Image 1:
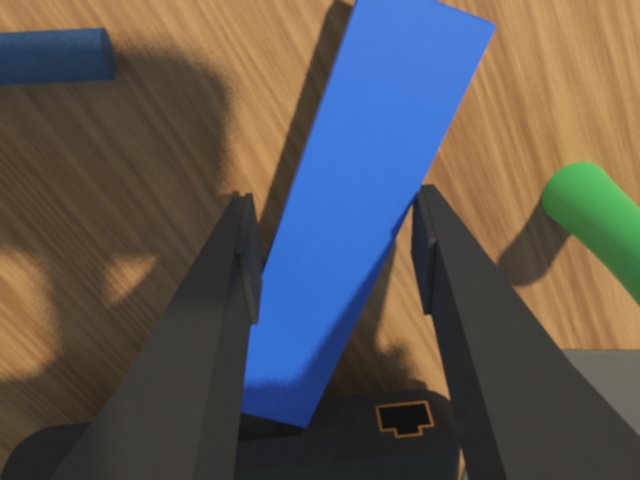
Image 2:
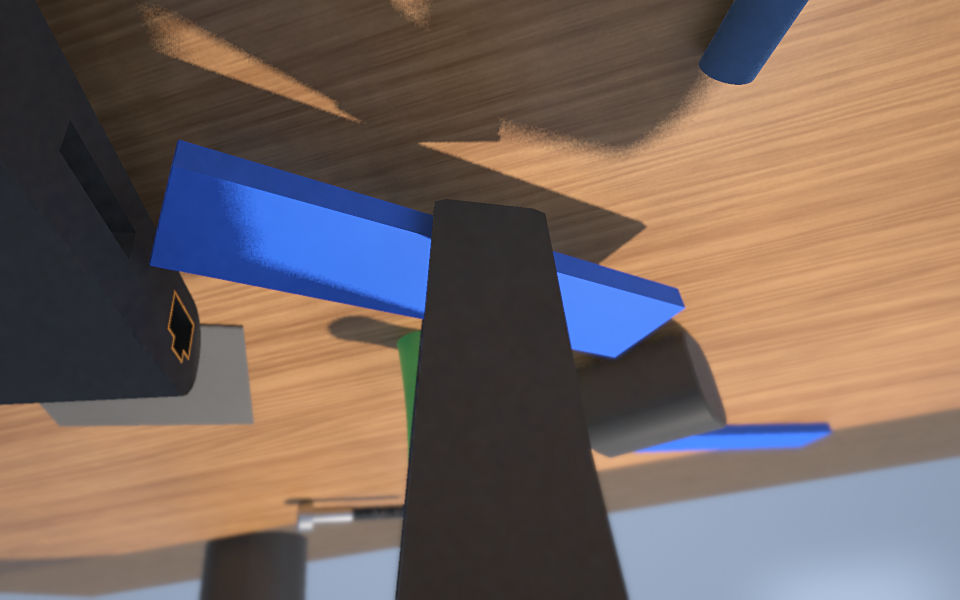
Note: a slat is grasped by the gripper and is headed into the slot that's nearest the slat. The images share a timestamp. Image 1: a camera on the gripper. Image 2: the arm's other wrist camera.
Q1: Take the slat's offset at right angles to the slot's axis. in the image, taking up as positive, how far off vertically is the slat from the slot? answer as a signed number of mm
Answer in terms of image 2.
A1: -1.2 mm
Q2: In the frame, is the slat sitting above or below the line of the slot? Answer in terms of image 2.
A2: Below
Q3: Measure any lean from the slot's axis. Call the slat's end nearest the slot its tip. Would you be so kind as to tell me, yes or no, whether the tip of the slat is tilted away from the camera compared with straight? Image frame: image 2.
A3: No
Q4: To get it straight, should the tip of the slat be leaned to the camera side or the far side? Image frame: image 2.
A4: Lean it 17.9° to the far side.
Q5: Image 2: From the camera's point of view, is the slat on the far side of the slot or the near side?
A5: The far side
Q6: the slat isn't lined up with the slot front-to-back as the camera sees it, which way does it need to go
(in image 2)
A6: forward, toward the camera
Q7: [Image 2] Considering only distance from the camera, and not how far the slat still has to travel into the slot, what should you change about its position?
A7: Move it closer to the camera
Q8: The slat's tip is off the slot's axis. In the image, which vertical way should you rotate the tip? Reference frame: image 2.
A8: Down
